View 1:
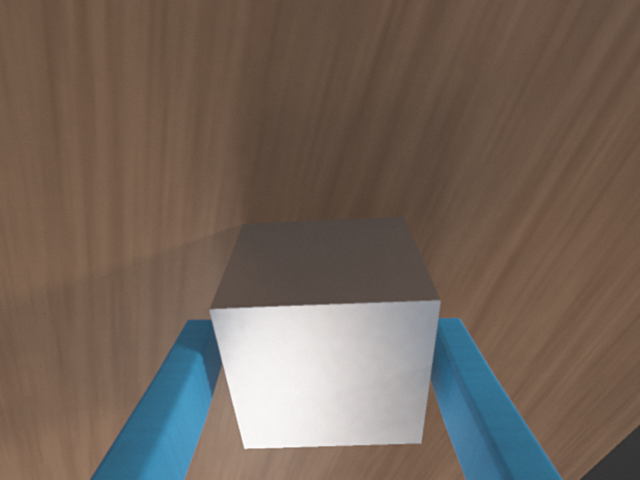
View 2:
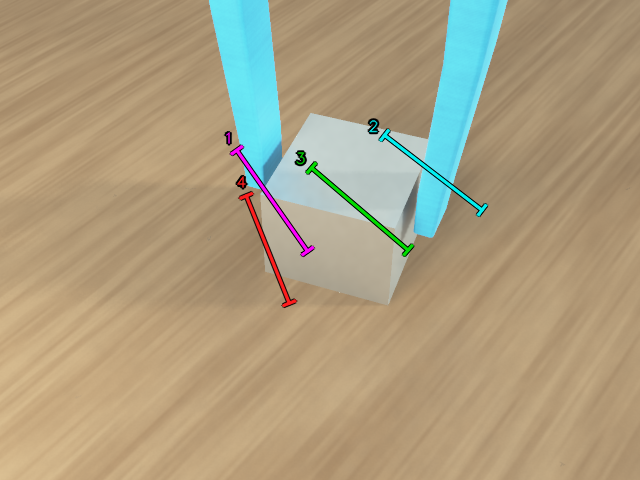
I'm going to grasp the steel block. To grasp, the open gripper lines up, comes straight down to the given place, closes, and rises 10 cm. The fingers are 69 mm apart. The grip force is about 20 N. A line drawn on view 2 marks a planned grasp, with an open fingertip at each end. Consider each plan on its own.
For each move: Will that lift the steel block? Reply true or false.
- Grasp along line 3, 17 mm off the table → false
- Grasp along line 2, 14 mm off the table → false
